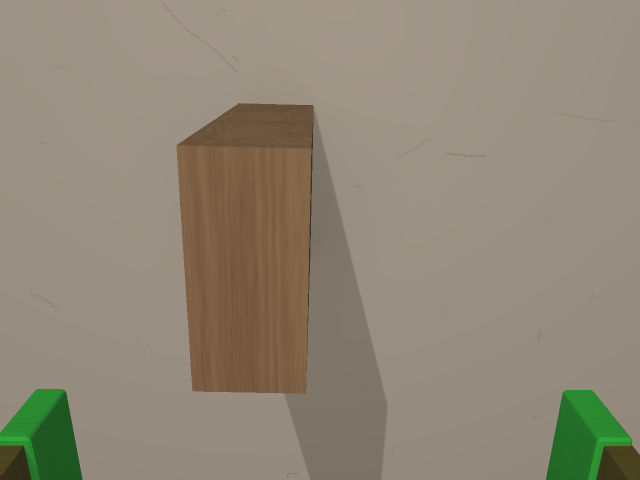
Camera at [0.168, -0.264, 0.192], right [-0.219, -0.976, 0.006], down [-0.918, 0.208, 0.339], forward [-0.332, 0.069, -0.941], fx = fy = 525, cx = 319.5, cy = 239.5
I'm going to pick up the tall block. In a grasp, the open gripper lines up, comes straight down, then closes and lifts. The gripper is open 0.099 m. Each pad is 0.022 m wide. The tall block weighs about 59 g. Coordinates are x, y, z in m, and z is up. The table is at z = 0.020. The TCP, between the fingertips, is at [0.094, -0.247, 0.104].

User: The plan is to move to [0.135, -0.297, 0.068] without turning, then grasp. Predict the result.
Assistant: A finger hits the tall block on the way in.
